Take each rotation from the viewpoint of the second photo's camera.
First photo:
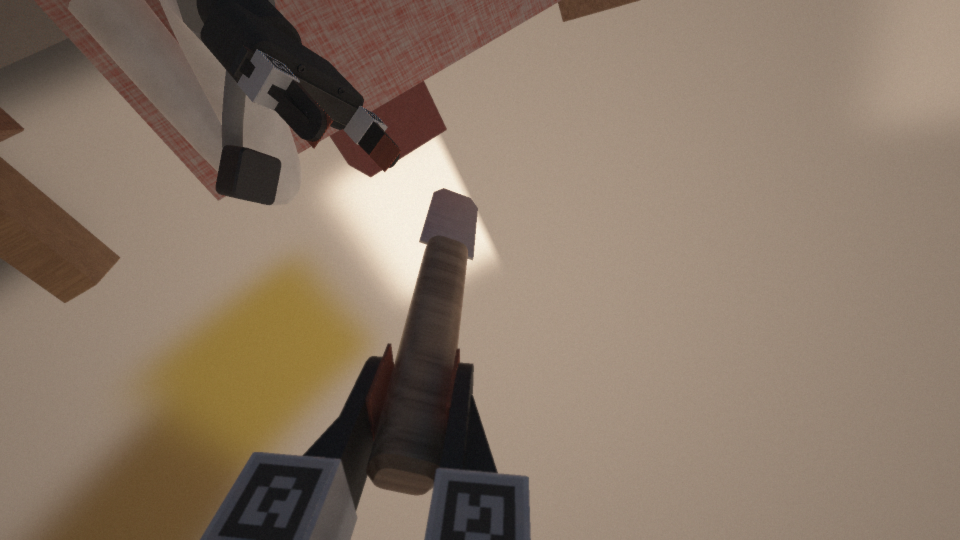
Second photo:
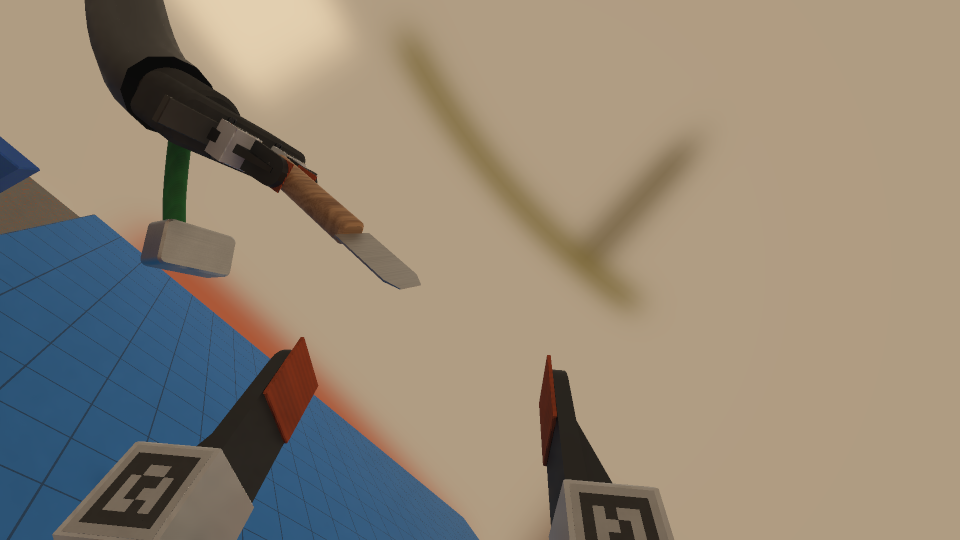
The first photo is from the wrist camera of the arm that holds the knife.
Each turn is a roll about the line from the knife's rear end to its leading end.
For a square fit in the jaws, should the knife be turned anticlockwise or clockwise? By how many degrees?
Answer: 20.3° clockwise
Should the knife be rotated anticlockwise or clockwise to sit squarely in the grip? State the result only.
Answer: Clockwise
